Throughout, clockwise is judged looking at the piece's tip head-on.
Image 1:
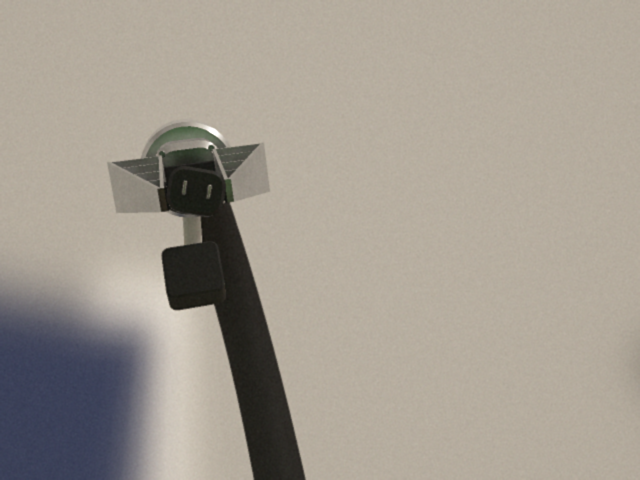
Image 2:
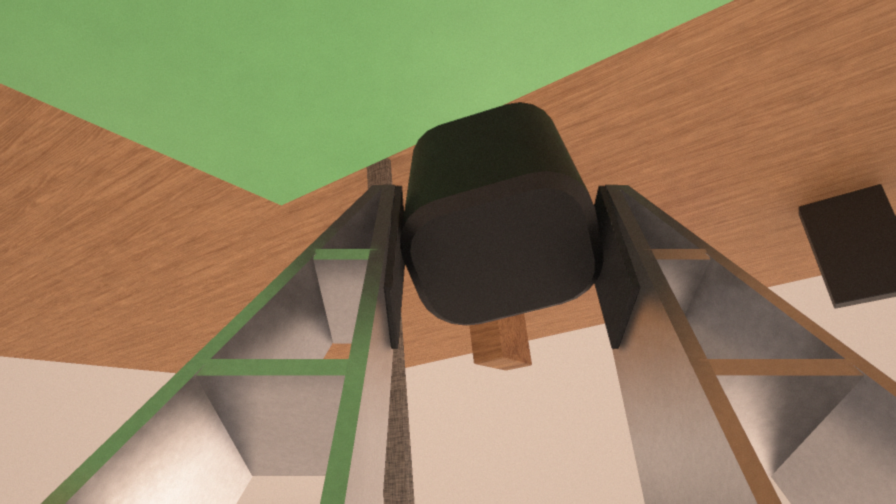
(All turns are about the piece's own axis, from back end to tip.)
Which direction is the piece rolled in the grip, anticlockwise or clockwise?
clockwise

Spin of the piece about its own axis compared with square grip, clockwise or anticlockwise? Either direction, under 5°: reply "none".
clockwise
